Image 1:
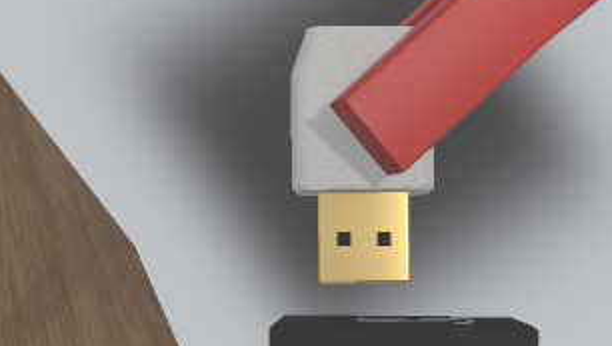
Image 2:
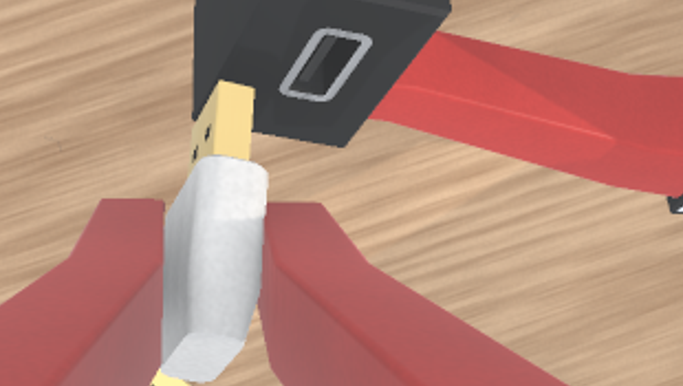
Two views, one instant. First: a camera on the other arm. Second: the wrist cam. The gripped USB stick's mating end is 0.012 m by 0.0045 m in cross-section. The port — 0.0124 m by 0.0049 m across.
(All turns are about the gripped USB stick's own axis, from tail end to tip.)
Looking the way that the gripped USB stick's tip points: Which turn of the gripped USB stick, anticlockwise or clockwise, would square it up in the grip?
anticlockwise
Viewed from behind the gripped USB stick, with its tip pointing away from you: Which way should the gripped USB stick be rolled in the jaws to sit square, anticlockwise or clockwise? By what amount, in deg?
anticlockwise, 14°
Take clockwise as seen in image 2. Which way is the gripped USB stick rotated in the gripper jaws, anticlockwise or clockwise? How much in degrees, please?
clockwise, 14°
